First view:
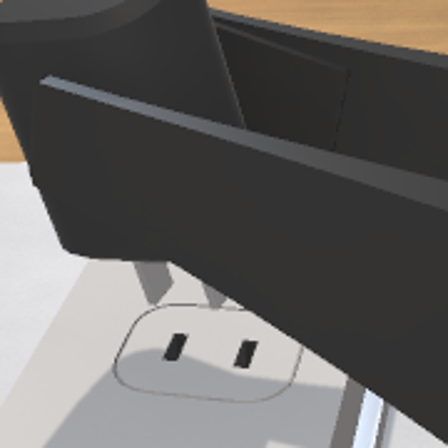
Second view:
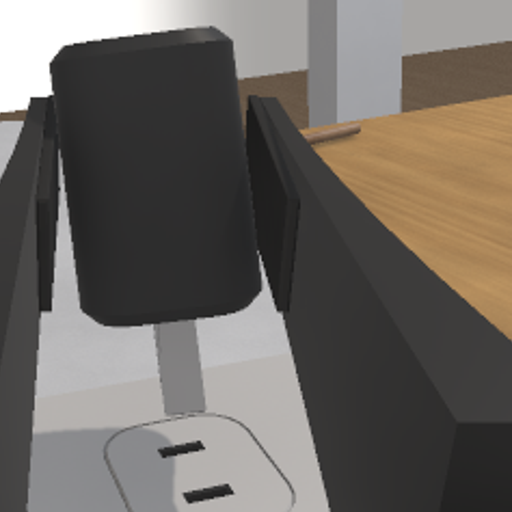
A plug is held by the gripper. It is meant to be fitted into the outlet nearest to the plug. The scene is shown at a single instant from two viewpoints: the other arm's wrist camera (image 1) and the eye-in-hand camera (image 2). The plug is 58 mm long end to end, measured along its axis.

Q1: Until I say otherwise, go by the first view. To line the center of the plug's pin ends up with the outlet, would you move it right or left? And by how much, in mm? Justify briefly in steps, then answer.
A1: Bottom at (192, 298), outlet at (210, 350)
Gap along the axis ≈ 11.6 mm
Pushed straight in, it lands at (198, 351)
Its miss has a component of 12.5 px left
Scale that way ≈ 5.72 px/mm
Offset = 12.5 / 5.72 = 2.2 mm
So: right, 2.2 mm
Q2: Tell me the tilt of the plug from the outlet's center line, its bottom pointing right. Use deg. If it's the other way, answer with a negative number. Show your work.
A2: Bottom at (192, 298)
50 mm back along its center line: (96, 32)
If it were straight, that would be at (164, 25)
The difference has a component of 68.9 px left
At about 6.67 px/mm, that's 68.9 / 6.67 = 10.3 mm
Its back end leans asin(10.3 / 50) = 12° that way, so its bottom points right
So: 12
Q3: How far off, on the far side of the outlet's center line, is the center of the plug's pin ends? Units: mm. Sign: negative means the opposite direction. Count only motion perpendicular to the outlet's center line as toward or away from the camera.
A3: 0.0
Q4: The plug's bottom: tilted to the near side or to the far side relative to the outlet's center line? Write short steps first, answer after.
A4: If it were straight, the plug would be seen about 55° from end-on
It's seen about 58° from end-on
Its back end leans 58 - 55 = 3° to the far side, so its bottom points to the near side
So: near side
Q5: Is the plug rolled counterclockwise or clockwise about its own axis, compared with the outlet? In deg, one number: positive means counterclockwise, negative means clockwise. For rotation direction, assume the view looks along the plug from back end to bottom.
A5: -14
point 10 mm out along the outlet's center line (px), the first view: (206, 304)
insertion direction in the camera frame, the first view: [0.07, 0.86, 0.51]
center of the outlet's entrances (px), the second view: (194, 470)
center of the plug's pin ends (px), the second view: (182, 399)
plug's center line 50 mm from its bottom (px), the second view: (143, 88)
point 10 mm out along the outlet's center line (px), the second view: (191, 414)
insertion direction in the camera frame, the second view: [0.06, 0.97, 0.24]
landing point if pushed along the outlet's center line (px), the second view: (185, 464)
